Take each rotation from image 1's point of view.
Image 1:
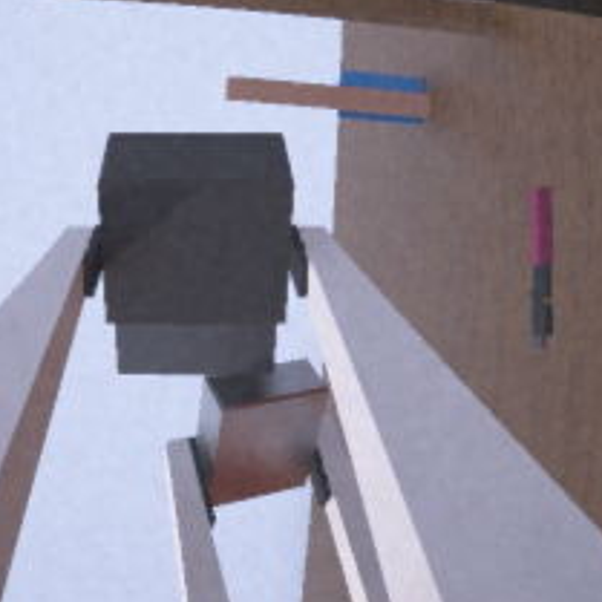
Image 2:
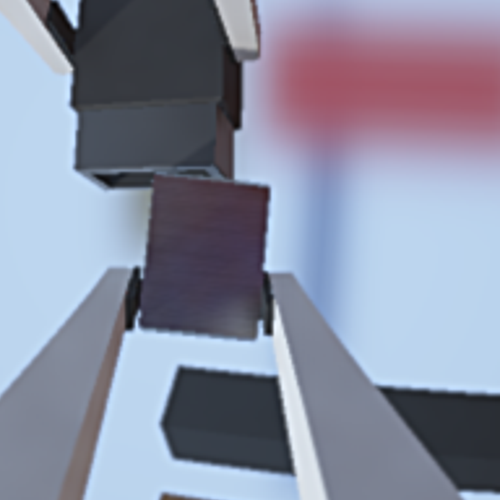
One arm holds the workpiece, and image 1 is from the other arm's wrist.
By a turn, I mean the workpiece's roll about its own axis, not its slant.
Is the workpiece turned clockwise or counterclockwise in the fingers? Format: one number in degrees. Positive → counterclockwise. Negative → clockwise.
+5
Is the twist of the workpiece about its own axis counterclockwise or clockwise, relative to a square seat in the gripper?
counterclockwise
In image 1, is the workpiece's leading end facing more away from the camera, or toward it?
toward
